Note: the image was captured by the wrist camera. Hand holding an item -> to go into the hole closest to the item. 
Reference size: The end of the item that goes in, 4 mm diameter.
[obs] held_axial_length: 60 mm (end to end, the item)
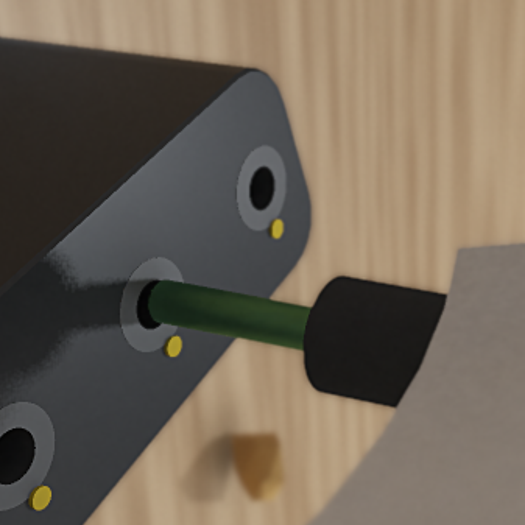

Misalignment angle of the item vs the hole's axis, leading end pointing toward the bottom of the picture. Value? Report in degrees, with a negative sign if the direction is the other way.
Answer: 0

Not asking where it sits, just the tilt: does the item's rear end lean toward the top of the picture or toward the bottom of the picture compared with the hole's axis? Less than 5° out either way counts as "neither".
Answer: neither

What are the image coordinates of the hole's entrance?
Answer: (153, 304)

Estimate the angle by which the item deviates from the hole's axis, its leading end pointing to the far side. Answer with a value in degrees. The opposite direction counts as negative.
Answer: -1

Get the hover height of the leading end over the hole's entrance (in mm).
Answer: 0.2 mm

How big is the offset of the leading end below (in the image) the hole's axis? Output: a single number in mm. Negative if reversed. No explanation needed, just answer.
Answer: -0.5

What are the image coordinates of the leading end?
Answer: (157, 300)

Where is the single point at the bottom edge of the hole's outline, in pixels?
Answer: (148, 329)

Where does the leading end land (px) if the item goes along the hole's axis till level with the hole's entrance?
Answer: (156, 299)

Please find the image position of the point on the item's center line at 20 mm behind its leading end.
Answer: (355, 338)

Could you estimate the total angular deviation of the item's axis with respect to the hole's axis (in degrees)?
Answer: 1°

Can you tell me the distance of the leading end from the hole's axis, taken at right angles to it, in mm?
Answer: 0.6 mm
